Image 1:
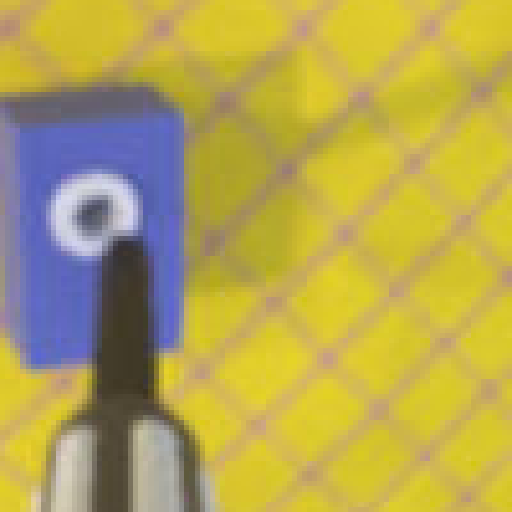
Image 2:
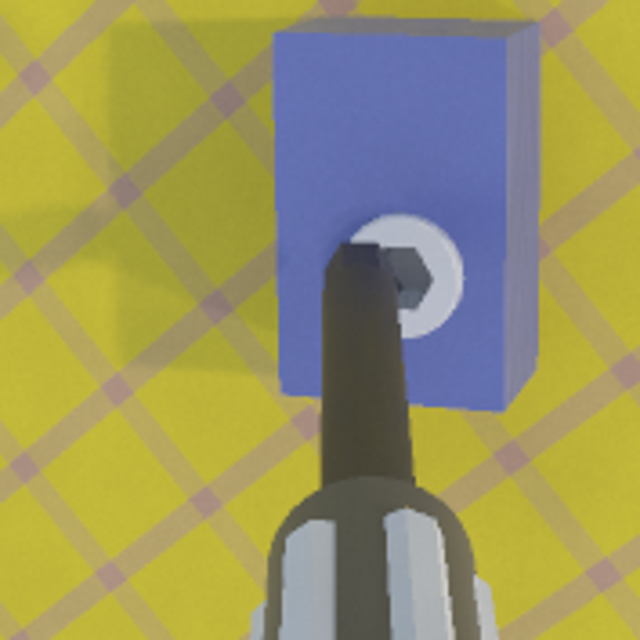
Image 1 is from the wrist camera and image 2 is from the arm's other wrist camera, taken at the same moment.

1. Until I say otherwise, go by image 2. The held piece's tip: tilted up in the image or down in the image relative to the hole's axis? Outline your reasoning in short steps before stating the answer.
Tip at (359, 270)
50 mm back along its center line: (366, 444)
If it were straight, that would be at (199, 392)
The difference has a component of 44.9 px down in the image
At about 10.51 px/mm, that's 44.9 / 10.51 = 4.3 mm
Its tail end leans asin(4.3 / 50) = 5° that way, so its tip points up in the image
=> up
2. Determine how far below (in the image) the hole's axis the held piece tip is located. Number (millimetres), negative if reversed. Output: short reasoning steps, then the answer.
Tip at (359, 270), hole at (398, 278)
Gap along the axis ≈ 9.5 mm
Pushed straight in, it lands at (382, 252)
Its miss has a component of 24.3 px up in the image
Scale that way ≈ 8.2 px/mm
Offset = 24.3 / 8.2 = 3.0 mm
=> -3.0
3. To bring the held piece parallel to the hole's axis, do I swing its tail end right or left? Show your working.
Tip at (359, 270)
50 mm back along its center line: (366, 444)
If it were straight, that would be at (199, 392)
The difference has a component of 157.8 px right
At about 10.42 px/mm, that's 157.8 / 10.42 = 15.1 mm
Its tail end leans asin(15.1 / 50) = 18° that way, so its tip points left
=> left
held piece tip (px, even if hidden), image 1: (125, 252)
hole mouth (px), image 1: (97, 217)
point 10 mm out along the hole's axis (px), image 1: (114, 238)
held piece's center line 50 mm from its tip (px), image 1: (124, 374)
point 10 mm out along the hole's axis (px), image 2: (374, 298)
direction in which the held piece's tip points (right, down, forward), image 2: [0.00, -0.35, 0.94]
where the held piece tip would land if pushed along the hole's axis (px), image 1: (108, 232)
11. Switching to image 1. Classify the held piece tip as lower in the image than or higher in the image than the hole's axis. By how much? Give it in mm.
lower, 3.0 mm
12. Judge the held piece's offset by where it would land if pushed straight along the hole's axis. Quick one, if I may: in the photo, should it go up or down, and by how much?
Up, 3.0 mm
